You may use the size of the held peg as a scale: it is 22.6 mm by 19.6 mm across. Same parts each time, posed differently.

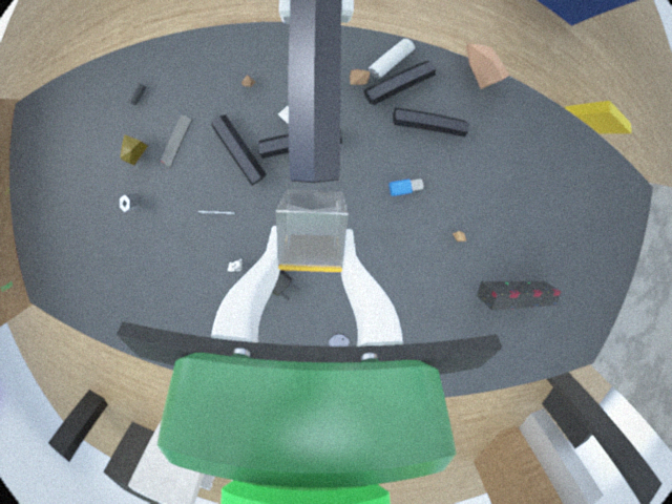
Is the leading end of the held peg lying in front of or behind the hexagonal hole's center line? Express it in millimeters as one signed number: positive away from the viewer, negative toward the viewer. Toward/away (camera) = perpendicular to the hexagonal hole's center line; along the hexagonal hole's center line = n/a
5

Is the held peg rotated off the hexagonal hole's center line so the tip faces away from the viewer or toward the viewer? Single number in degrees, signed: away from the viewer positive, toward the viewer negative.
-3
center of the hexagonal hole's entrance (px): (313, 199)
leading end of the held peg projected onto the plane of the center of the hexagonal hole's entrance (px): (314, 196)

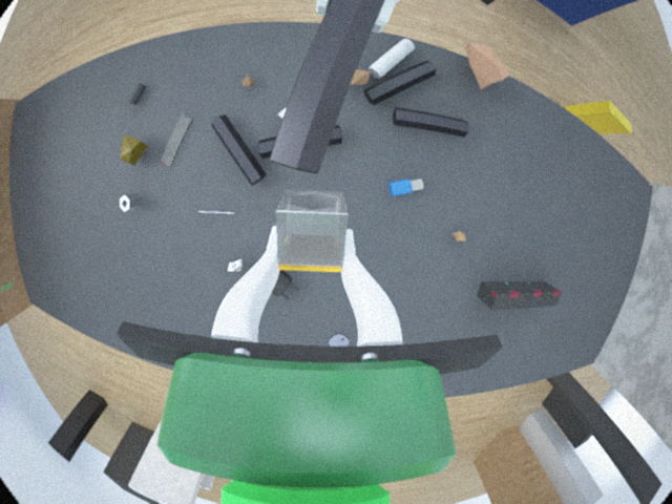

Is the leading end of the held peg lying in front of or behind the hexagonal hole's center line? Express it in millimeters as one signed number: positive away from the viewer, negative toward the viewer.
4

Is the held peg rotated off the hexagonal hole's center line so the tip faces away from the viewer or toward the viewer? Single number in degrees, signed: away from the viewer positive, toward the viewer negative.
-6
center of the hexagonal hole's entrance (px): (313, 199)
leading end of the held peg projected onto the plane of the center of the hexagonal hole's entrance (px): (292, 196)

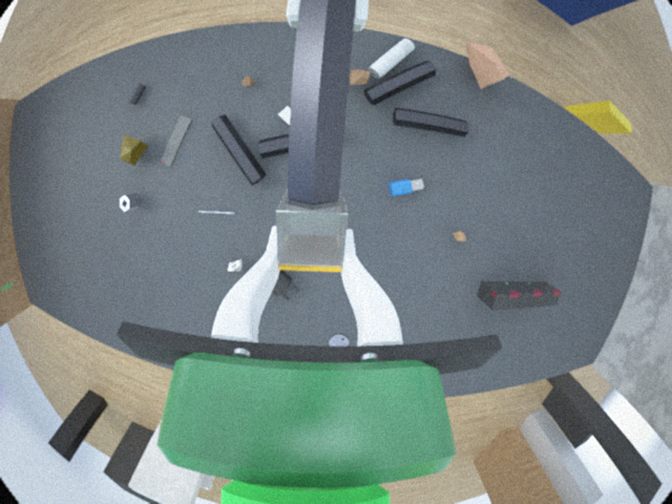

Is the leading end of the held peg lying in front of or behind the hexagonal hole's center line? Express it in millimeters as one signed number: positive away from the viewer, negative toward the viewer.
0

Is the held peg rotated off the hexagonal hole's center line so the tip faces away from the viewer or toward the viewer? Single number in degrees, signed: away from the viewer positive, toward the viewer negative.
0
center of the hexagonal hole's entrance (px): (313, 199)
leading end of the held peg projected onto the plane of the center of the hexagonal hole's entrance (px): (313, 199)

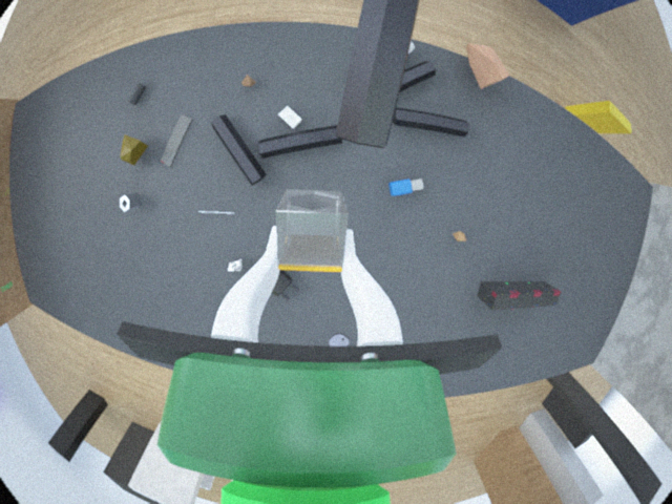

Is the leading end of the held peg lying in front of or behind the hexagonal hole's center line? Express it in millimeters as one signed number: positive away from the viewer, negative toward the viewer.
6

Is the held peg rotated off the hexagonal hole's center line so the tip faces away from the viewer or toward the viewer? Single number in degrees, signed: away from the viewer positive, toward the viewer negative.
5
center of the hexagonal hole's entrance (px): (313, 199)
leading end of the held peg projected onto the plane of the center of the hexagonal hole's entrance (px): (356, 198)

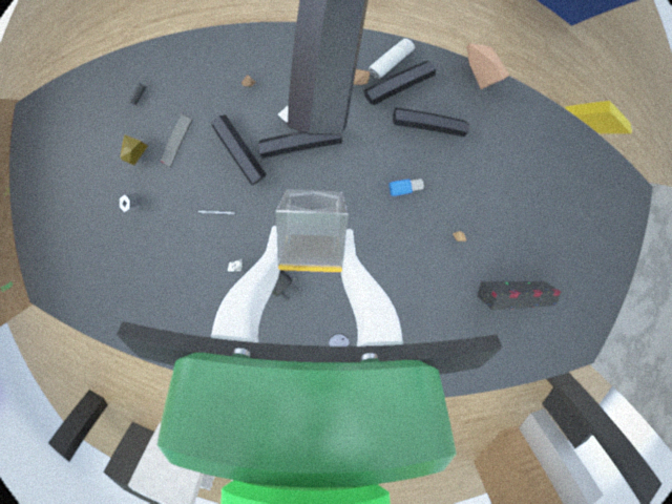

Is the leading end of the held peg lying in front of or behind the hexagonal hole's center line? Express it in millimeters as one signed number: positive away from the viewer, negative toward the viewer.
-4

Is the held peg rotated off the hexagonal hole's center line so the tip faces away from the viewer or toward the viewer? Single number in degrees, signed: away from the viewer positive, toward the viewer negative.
15
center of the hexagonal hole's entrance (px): (313, 199)
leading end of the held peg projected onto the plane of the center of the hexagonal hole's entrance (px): (313, 203)

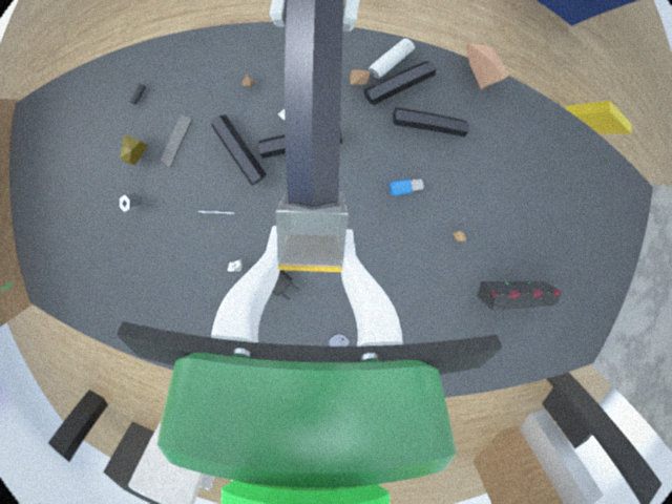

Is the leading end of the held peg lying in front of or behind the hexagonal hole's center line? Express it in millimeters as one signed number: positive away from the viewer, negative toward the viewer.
0

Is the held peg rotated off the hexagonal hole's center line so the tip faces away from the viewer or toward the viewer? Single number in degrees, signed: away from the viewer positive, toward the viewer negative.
1
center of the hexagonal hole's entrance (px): (313, 199)
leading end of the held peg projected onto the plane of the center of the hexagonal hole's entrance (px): (313, 199)

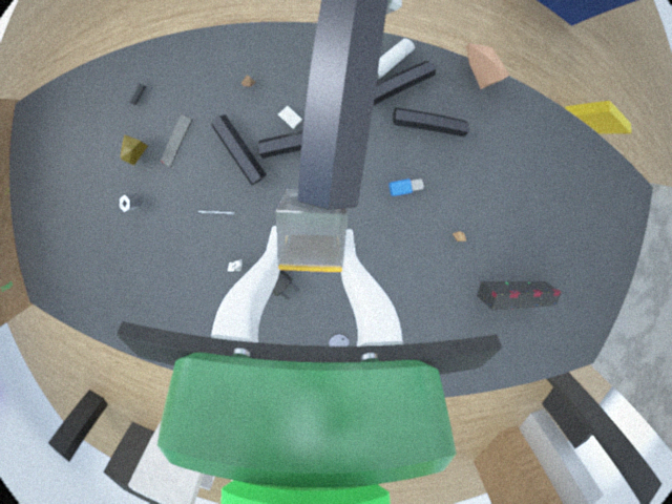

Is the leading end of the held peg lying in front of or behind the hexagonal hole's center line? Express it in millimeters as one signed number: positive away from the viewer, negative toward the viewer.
-16

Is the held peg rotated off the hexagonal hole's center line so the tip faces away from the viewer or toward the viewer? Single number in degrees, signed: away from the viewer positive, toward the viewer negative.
0
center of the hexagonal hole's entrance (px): (313, 199)
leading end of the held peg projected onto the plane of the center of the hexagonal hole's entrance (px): (326, 213)

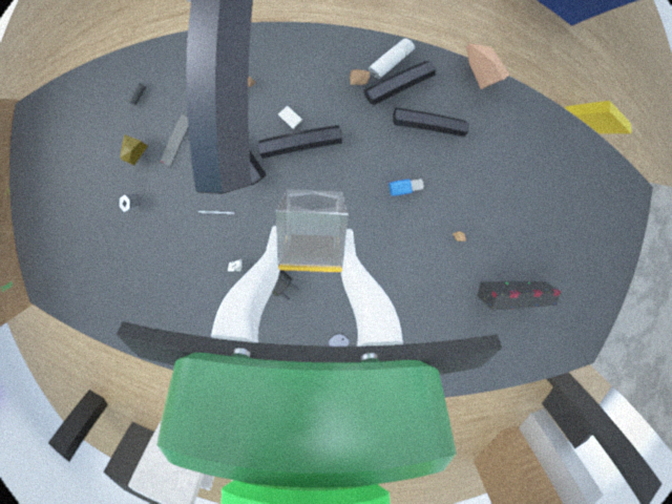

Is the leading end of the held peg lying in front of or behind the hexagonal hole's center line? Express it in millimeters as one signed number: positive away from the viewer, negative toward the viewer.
-7

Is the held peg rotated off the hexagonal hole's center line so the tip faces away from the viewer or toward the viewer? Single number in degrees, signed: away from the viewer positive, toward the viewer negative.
4
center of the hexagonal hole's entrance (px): (313, 199)
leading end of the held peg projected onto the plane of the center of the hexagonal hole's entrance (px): (226, 208)
